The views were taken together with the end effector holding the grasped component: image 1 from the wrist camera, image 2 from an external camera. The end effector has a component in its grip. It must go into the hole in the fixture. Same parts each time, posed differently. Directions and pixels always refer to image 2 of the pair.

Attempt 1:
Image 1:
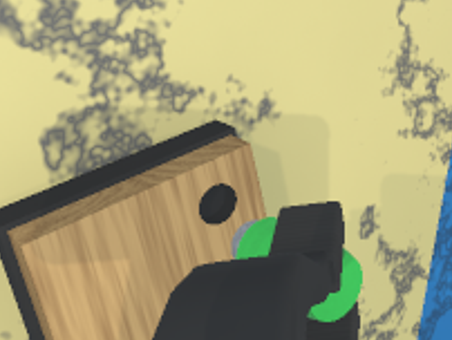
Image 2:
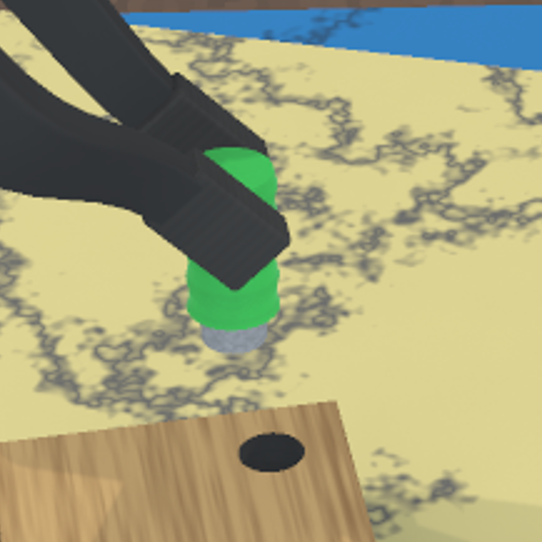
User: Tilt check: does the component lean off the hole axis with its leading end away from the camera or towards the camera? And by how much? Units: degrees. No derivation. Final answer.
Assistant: towards, 1 deg
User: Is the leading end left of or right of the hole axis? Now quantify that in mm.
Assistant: left, 5 mm
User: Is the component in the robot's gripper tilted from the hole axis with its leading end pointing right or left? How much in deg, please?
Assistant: left, 1 deg
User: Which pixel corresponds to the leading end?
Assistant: (234, 336)
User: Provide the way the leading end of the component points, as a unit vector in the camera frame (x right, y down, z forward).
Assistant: [-0.03, 0.86, 0.51]
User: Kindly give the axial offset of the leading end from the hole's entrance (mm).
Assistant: 24 mm

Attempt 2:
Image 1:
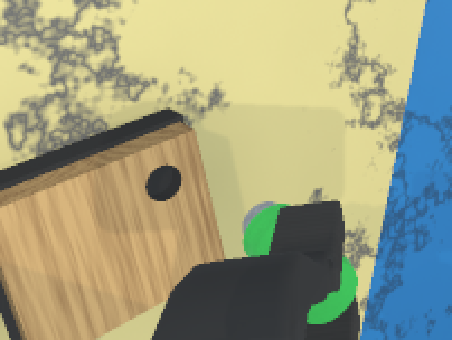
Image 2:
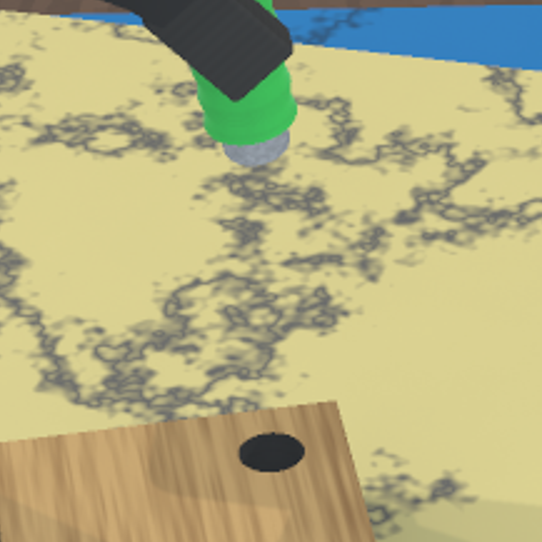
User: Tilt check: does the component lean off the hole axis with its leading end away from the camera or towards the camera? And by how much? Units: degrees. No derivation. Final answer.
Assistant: away, 6 deg
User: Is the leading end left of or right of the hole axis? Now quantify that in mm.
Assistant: 0 mm
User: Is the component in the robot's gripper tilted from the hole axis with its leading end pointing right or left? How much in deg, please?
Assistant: right, 8 deg
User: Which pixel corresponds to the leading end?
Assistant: (257, 145)
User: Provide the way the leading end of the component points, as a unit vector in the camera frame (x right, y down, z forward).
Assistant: [0.11, 0.77, 0.63]
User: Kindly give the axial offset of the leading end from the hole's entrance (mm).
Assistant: 55 mm
